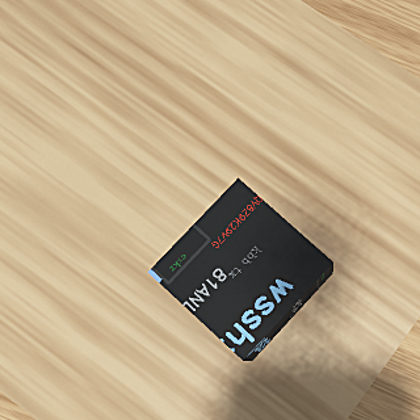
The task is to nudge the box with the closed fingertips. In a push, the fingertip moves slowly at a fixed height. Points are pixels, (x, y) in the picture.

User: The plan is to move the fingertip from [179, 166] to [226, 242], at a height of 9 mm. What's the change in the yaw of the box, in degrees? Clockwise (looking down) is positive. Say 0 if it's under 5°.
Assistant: 0

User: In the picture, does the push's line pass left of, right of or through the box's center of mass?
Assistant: Through it

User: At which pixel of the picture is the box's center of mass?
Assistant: [245, 272]

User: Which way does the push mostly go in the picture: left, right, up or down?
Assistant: down
